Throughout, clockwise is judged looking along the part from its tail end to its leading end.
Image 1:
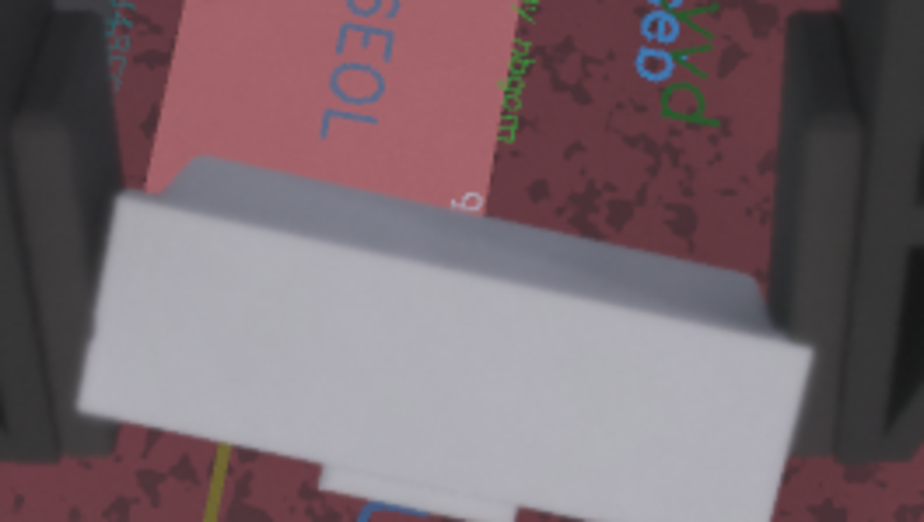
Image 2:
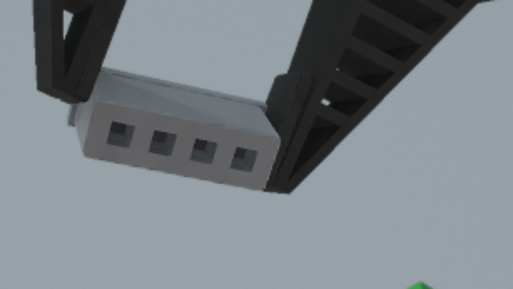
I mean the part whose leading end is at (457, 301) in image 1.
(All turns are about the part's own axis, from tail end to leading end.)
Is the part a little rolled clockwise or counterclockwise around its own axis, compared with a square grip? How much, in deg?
13° clockwise

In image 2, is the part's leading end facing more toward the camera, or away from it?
Toward

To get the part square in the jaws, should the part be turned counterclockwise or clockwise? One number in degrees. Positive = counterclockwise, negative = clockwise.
13
